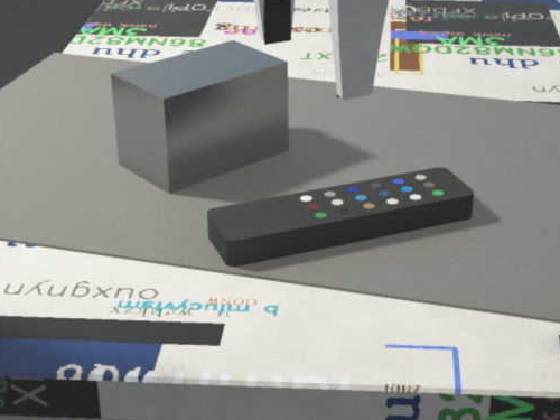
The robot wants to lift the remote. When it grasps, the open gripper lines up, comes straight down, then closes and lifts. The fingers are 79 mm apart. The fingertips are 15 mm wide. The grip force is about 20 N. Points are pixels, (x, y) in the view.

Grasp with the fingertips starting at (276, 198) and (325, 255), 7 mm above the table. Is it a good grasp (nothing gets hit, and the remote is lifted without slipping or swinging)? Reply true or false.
true
